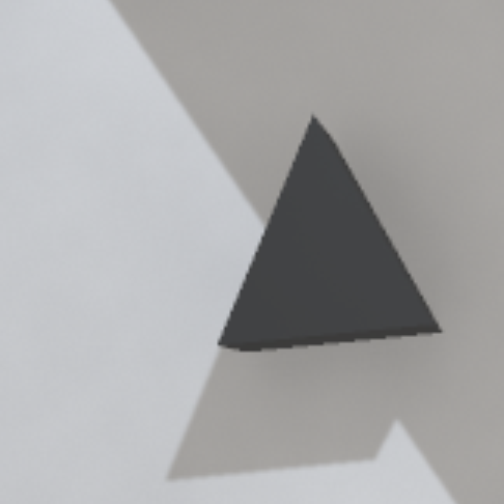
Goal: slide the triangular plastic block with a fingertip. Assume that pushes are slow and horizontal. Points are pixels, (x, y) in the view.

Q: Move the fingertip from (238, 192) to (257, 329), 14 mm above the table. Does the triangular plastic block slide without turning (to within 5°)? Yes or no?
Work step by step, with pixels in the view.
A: In the view, it goes mostly down.
The center of mass is at (331, 266).
The push's line passes left of the center of mass.
Pushing down, left of the center of mass, turns it counterclockwise.
Answer: No
